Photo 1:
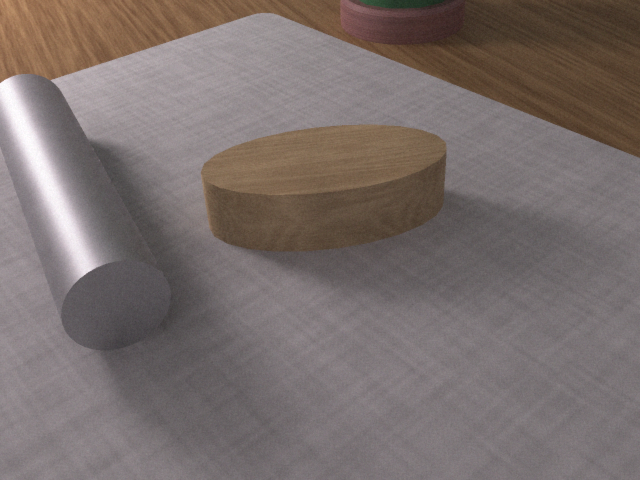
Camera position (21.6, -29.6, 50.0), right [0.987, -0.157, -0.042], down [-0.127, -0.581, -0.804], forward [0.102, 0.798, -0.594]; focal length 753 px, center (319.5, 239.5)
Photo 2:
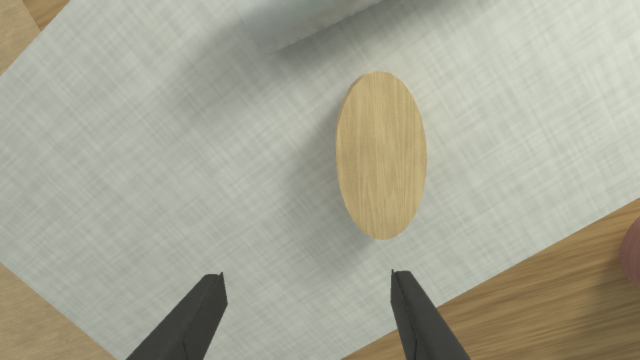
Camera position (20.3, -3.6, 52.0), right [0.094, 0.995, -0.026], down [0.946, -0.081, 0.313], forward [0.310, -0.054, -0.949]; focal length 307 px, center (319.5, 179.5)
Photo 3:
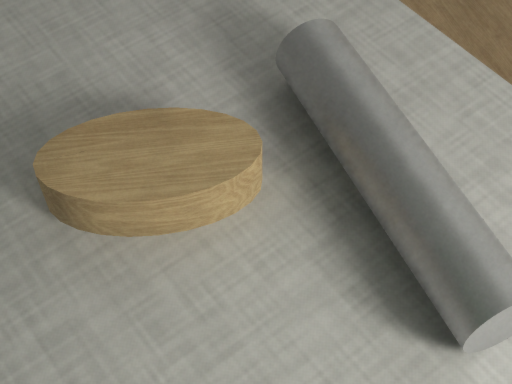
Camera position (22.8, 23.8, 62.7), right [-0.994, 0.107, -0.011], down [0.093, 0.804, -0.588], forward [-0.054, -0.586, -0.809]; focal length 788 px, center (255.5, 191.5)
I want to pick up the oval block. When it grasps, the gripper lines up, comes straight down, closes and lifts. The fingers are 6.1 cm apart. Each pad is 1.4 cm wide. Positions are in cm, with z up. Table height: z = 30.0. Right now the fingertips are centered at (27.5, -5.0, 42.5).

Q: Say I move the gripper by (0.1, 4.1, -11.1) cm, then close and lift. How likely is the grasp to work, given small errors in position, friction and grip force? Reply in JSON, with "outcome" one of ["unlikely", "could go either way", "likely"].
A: {"outcome": "could go either way"}
